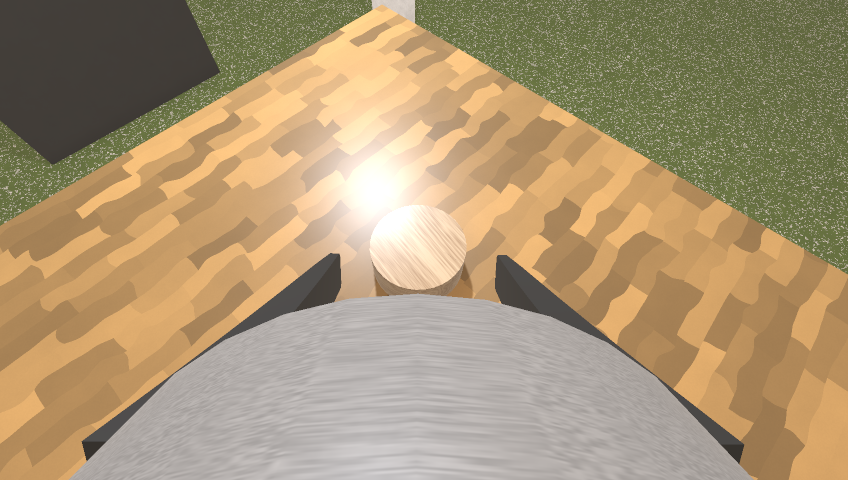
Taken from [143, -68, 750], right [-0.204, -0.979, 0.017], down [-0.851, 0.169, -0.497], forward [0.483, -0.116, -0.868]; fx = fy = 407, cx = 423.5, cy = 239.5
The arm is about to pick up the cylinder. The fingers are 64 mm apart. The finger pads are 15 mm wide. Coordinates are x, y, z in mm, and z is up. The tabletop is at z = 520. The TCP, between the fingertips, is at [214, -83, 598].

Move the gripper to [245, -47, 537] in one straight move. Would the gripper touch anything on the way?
Yes.

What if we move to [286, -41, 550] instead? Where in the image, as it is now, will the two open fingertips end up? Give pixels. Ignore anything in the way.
[269, 209] and [378, 210]

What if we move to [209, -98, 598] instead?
[378, 274] and [534, 276]
